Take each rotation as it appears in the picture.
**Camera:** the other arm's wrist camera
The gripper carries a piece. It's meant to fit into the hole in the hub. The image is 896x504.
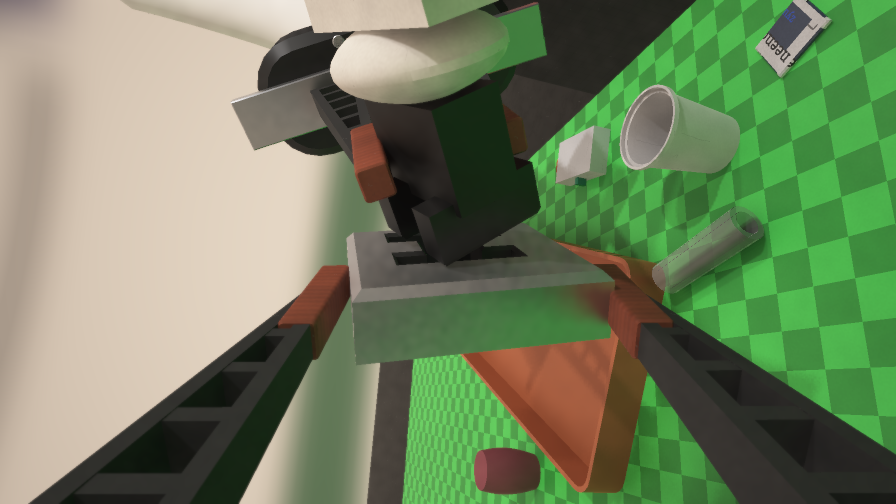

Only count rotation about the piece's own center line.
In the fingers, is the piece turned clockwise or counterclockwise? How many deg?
21 deg counterclockwise

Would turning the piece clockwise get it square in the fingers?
Yes

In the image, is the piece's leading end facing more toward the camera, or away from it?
Away
